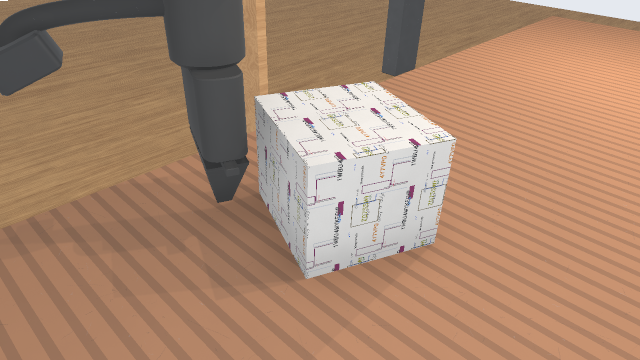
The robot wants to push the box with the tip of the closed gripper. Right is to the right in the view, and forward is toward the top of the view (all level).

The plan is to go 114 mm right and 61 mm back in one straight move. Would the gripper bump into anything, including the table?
Yes.
